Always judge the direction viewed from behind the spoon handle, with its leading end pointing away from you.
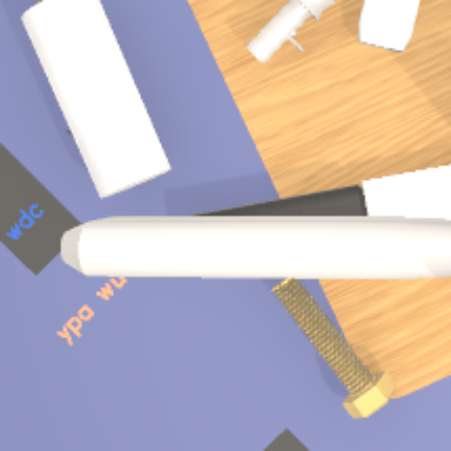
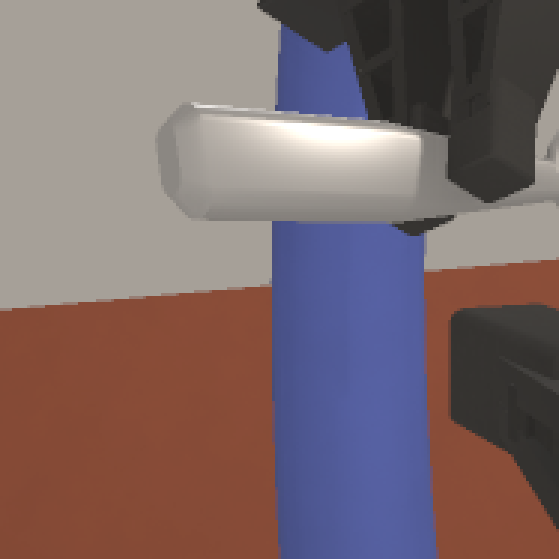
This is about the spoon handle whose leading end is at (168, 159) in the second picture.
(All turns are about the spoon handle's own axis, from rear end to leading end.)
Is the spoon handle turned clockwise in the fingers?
no
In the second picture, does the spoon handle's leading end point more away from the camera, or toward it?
toward
